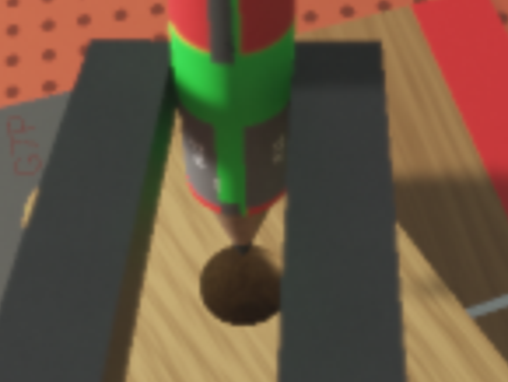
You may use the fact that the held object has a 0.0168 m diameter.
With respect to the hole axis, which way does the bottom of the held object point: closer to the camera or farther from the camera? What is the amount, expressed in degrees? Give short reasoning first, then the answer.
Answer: Bottom at (242, 251)
50 mm back along its center line: (234, 60)
If it were straight, that would be at (216, 99)
The difference has a component of 37.6 px farther from the camera
At about 6.02 px/mm, that's 37.6 / 6.02 = 6.2 mm
Its rear end leans asin(6.2 / 50) = 7° that way, so its bottom points closer to the camera
=> Closer, 7°

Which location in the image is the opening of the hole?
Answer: (244, 284)

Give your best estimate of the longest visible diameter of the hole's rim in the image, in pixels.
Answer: 91 px

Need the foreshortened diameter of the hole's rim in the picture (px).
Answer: 83 px

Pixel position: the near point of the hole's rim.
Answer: (252, 325)

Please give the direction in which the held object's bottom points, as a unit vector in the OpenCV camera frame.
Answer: [-0.04, 0.74, 0.67]

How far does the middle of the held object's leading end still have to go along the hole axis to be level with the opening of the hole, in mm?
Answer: 15.9 mm

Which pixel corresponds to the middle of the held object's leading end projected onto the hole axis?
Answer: (237, 250)

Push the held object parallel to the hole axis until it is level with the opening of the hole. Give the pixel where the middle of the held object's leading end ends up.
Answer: (249, 284)
